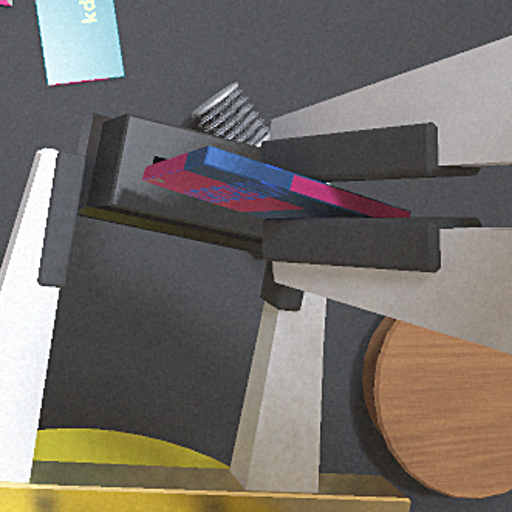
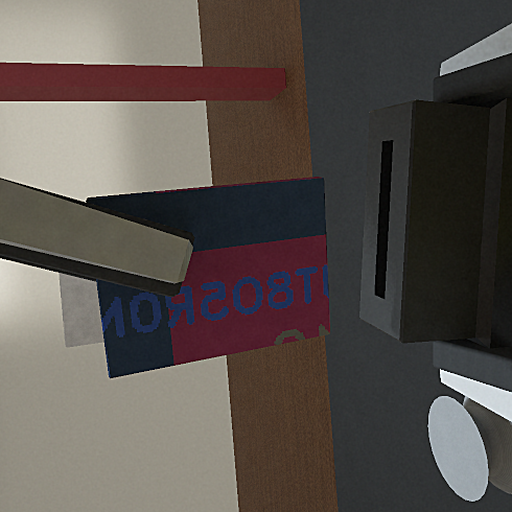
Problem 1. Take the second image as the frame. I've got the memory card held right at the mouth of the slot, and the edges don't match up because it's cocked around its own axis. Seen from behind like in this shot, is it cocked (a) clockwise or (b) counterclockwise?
a
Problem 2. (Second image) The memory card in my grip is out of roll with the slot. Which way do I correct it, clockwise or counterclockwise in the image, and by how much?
Counterclockwise, by 5°.
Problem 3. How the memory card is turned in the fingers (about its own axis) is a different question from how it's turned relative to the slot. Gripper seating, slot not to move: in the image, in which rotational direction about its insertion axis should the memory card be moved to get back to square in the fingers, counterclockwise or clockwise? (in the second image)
Counterclockwise
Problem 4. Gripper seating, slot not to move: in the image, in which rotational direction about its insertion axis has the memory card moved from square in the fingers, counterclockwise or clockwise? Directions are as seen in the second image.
Clockwise
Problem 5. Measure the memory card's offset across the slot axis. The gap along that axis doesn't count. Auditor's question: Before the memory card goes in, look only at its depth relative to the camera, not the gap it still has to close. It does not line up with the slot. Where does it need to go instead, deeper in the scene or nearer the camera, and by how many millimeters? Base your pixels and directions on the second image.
Deeper in the scene, 3.0 mm
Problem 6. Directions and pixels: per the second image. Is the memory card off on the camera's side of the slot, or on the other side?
the camera's side
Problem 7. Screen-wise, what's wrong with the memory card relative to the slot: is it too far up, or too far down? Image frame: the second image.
It's too far down on the screen.
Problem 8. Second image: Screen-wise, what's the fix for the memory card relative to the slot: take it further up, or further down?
Take it further up on the screen.
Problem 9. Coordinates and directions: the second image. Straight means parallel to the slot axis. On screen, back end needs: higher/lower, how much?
Higher, 7°
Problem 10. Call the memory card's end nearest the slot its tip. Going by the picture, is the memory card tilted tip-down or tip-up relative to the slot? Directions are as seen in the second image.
tip-up
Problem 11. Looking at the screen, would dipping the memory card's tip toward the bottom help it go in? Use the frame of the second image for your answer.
Yes
